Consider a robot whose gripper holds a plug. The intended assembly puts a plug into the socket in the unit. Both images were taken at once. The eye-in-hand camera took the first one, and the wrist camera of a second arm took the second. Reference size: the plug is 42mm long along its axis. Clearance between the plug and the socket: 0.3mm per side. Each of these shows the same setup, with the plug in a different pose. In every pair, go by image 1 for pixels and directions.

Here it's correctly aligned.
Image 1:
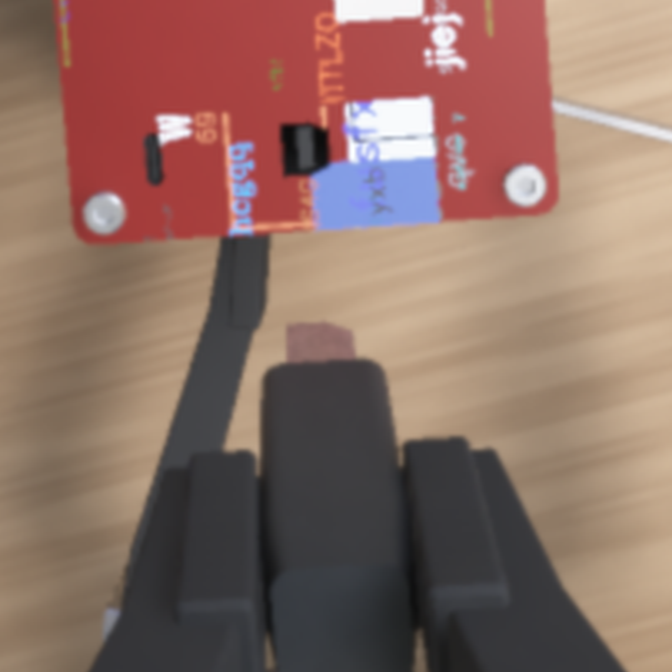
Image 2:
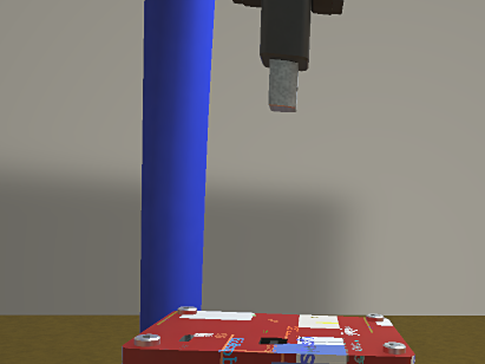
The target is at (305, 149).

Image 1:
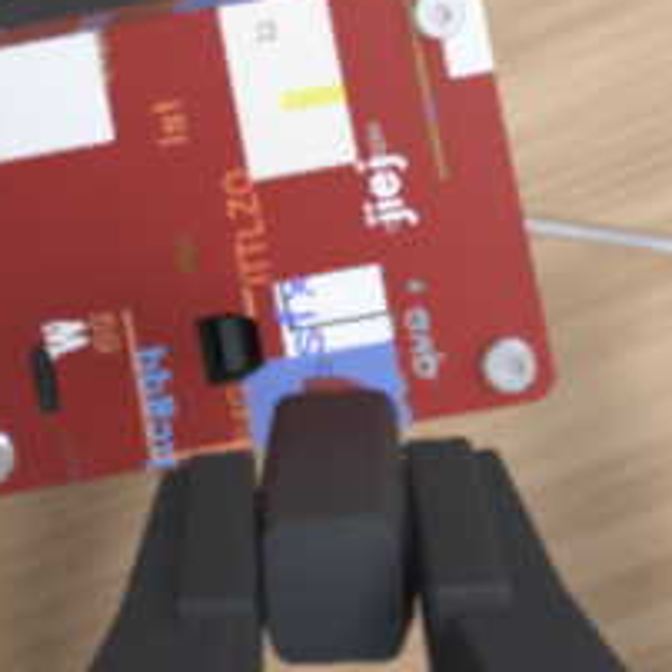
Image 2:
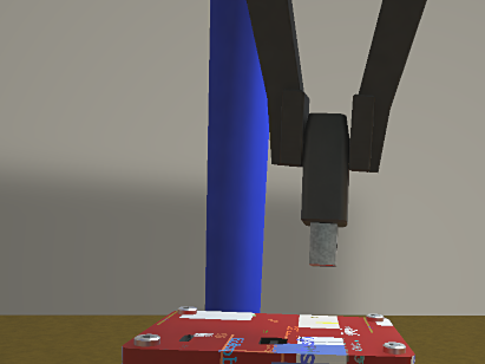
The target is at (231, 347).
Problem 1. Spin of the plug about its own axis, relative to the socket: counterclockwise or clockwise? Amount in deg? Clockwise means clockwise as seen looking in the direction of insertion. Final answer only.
clockwise, 7 degrees
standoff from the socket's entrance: 22.3 mm

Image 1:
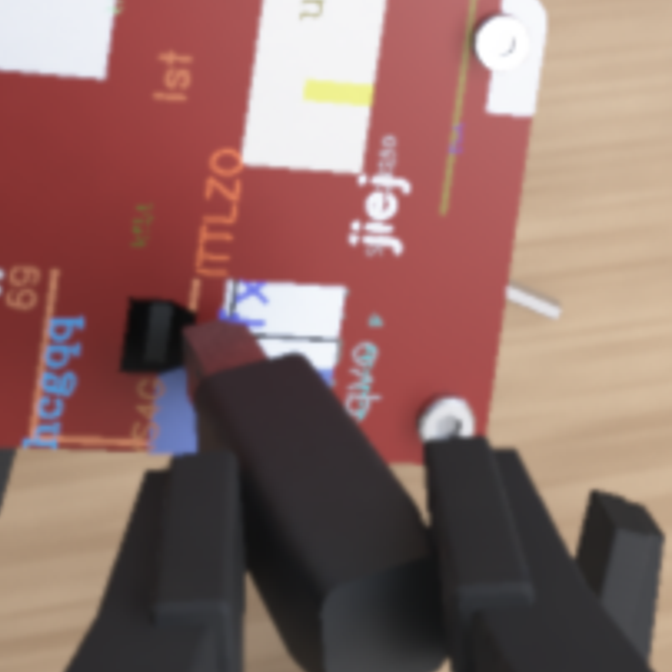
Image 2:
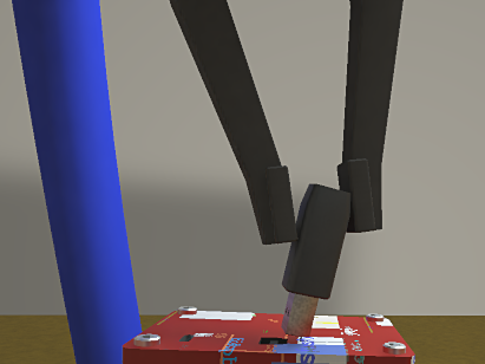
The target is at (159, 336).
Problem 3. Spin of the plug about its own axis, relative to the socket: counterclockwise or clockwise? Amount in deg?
counterclockwise, 12 degrees
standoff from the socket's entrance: 2.6 mm
